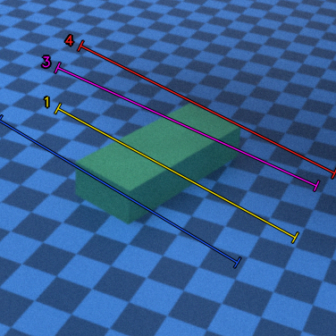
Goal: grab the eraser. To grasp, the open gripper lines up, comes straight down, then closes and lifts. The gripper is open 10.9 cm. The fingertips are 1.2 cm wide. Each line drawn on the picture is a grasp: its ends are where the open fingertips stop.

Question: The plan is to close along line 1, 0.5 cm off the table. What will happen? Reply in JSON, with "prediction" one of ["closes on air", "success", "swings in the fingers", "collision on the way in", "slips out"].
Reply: {"prediction": "success"}
